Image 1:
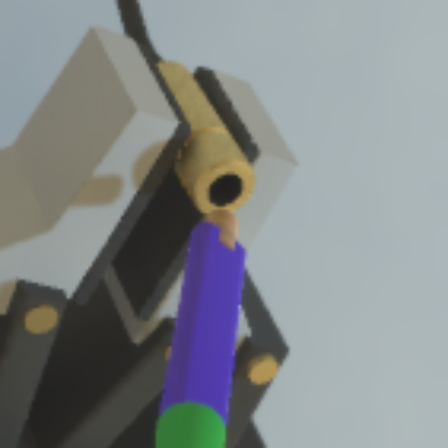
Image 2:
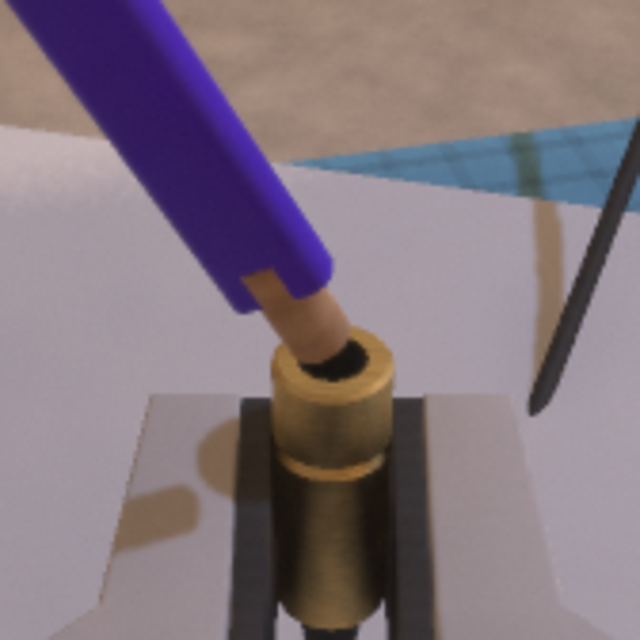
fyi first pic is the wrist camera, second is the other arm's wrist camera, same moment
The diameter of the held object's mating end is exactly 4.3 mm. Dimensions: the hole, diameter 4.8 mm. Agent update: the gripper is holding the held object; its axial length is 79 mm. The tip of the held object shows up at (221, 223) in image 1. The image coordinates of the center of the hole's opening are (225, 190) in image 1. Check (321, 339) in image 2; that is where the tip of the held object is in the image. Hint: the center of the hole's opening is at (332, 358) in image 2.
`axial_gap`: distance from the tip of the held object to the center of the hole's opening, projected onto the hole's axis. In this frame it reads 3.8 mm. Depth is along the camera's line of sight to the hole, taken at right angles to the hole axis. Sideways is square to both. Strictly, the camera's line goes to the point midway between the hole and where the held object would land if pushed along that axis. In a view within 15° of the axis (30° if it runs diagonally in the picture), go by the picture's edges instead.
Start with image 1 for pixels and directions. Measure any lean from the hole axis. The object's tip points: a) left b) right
b
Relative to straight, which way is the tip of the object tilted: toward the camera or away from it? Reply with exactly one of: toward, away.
away
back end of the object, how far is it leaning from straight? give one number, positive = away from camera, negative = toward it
-22°
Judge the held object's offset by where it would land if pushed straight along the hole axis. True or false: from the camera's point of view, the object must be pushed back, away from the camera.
False
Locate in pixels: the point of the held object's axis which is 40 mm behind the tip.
(194, 407)
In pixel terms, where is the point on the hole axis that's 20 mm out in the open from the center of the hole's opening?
(288, 290)
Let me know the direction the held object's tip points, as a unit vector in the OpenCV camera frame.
[0.09, -0.65, 0.75]
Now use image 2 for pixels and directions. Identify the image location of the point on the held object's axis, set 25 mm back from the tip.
(116, 47)
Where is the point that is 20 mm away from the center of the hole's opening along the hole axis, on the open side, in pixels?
(334, 101)
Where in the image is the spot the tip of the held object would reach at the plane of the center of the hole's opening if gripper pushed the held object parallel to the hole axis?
(321, 383)
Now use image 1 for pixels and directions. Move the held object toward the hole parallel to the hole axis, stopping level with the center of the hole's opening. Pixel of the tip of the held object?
(210, 205)
